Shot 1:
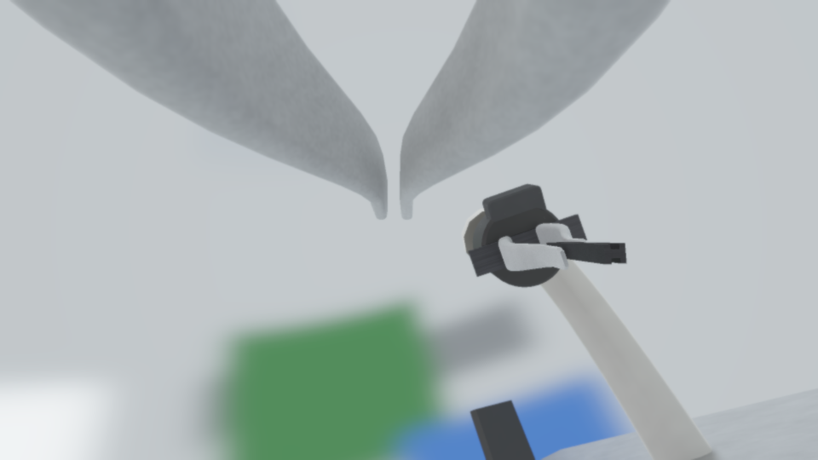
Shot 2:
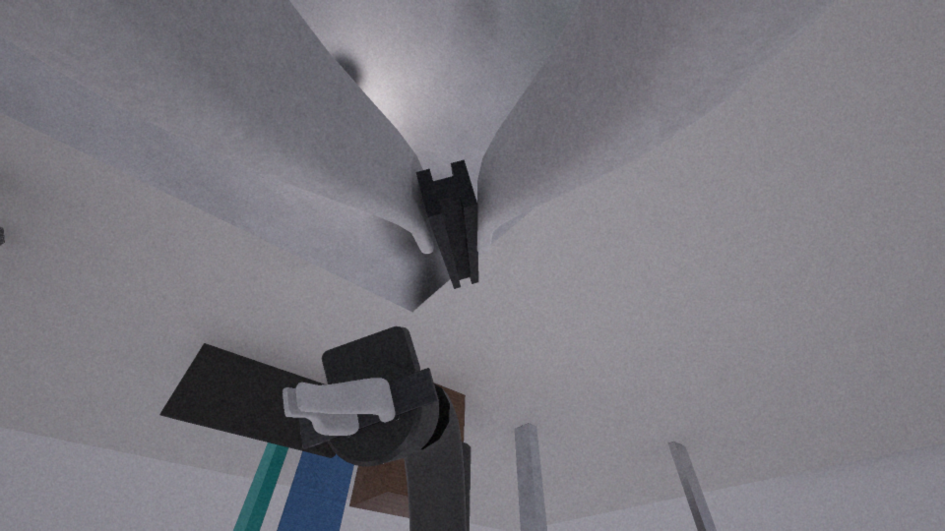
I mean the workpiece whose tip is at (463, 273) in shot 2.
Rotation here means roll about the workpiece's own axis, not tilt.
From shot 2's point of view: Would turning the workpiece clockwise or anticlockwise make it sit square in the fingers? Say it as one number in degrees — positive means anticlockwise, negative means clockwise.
-16
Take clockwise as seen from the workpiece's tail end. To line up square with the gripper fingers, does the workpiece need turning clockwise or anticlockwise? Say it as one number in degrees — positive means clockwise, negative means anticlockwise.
16
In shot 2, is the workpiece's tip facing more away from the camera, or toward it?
away
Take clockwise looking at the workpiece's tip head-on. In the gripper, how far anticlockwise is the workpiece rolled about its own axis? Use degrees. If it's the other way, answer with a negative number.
-16
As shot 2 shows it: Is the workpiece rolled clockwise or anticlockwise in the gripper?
anticlockwise
